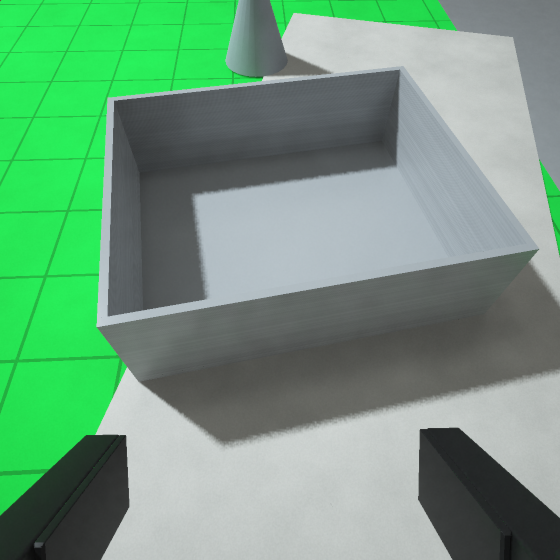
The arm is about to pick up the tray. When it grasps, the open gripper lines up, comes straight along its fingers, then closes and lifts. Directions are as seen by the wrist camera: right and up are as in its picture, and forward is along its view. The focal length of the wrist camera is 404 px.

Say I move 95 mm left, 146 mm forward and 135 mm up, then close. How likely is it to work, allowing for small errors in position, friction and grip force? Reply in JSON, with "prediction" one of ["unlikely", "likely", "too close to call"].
{"prediction": "likely"}
